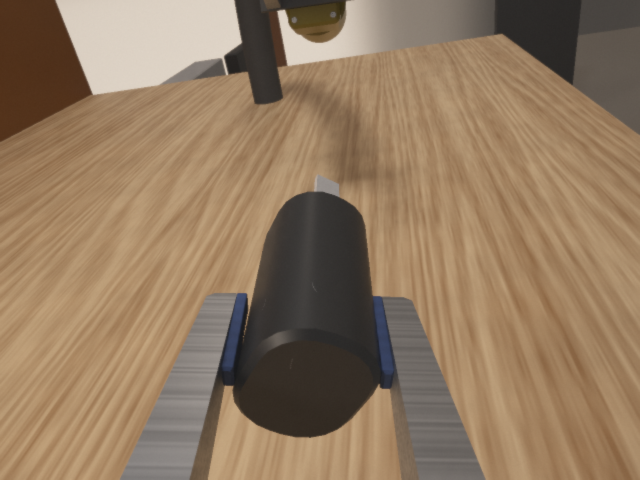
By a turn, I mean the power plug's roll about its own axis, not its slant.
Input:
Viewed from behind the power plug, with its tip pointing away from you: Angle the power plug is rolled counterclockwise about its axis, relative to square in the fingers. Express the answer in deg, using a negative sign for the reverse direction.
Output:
-25
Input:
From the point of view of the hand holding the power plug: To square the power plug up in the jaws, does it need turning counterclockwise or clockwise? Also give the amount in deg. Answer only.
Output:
25° counterclockwise
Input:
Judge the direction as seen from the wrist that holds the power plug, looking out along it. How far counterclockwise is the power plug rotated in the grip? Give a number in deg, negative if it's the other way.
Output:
-25
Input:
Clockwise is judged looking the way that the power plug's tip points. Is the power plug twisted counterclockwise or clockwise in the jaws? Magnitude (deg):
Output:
25° clockwise
